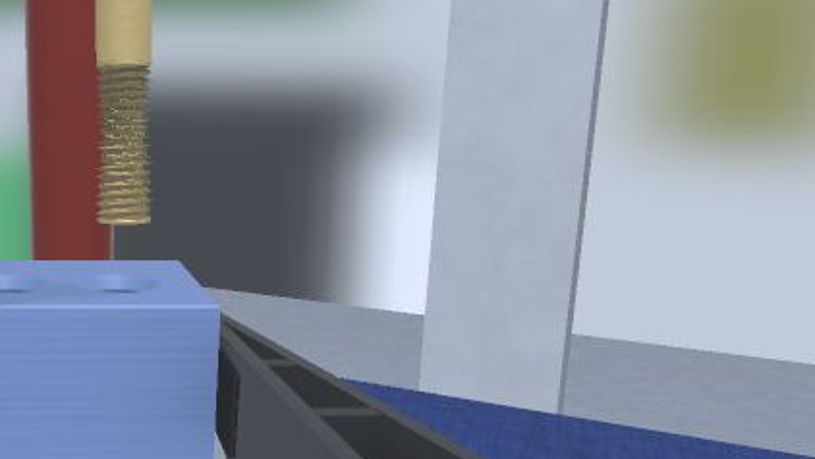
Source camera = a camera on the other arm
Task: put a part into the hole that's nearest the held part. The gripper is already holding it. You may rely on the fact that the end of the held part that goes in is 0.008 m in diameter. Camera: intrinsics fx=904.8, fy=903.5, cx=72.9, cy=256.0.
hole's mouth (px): (119, 283)
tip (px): (124, 222)
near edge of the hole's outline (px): (119, 289)
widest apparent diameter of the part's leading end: 54 px
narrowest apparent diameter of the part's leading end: 5 px
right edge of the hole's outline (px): (147, 284)
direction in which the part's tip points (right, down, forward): [0.01, 0.99, 0.13]
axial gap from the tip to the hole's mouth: 10 mm
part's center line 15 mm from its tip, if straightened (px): (126, 116)
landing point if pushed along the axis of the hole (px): (122, 286)
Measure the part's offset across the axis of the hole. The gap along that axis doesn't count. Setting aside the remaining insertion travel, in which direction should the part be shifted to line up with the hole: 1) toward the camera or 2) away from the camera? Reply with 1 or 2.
2
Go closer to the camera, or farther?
Farther.
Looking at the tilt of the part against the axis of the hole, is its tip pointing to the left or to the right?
right
